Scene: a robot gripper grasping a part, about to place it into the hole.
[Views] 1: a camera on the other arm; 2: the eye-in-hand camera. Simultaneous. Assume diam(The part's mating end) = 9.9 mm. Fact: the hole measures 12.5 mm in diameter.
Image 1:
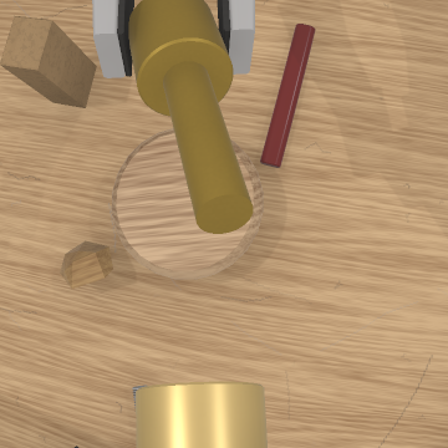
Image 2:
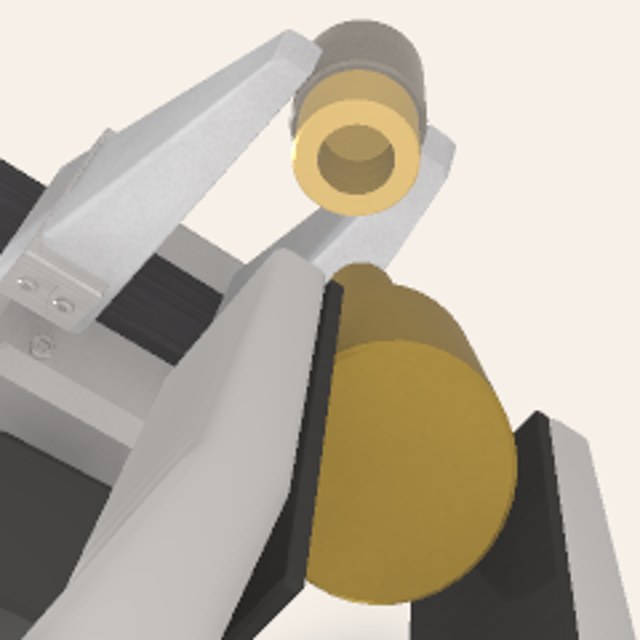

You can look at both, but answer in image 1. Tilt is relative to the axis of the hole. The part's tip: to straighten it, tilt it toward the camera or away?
Away, by 19°.

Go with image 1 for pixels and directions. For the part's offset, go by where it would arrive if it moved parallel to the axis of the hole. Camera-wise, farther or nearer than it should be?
Nearer

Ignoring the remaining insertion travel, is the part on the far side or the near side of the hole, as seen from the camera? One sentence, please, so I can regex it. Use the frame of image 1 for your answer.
It is on the near side.

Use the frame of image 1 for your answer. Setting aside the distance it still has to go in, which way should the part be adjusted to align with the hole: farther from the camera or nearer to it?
Farther

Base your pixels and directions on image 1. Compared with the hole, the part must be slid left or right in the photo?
Left

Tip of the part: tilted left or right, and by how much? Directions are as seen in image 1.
Right by 10°

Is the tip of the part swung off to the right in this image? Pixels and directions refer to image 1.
Yes.

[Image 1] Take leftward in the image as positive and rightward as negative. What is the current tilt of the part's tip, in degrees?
-10°
